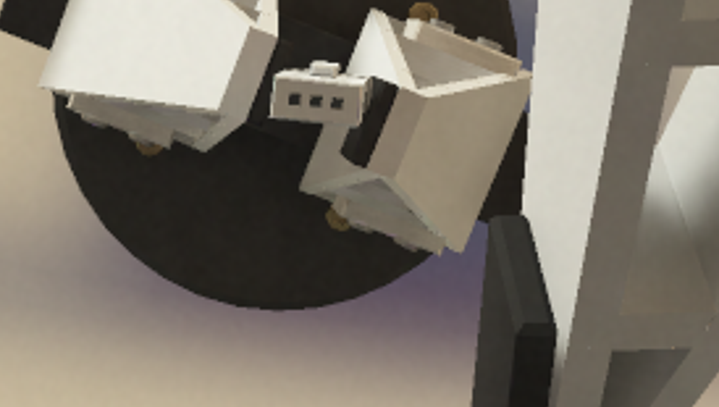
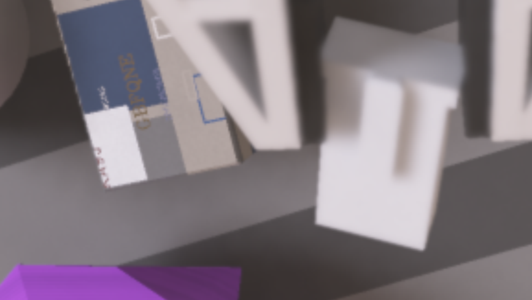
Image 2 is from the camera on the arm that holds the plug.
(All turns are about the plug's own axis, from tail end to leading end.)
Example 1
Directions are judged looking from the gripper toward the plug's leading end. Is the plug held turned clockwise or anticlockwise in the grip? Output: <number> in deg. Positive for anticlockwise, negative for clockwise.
-15.5
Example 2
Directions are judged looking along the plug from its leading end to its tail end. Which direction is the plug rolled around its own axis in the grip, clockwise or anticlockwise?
anticlockwise
